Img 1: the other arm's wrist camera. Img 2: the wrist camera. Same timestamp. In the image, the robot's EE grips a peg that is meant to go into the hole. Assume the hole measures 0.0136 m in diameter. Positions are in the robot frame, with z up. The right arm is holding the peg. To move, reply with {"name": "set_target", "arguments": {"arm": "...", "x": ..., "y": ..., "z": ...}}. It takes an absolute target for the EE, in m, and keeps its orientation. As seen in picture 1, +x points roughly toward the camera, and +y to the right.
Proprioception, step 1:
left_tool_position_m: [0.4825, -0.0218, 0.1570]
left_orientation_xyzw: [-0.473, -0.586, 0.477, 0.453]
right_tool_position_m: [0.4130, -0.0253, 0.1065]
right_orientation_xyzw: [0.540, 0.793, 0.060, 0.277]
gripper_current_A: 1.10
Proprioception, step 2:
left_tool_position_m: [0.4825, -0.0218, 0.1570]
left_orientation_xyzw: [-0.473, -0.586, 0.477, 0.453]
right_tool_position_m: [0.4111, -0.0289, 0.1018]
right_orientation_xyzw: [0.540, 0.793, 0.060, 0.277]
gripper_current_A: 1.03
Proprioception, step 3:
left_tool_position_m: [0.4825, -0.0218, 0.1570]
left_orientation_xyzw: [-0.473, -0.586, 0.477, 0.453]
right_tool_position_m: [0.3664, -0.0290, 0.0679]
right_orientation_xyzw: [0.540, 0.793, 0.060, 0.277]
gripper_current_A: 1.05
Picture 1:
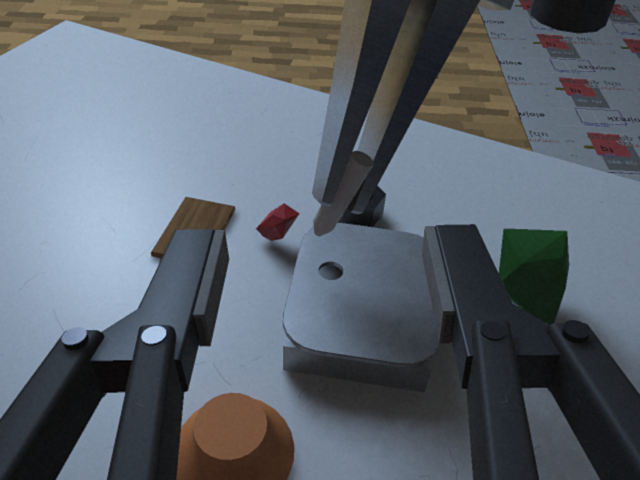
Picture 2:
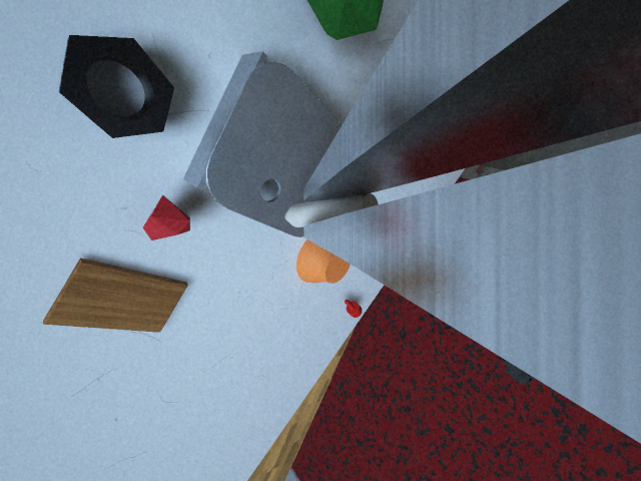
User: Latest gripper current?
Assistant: 1.05 A
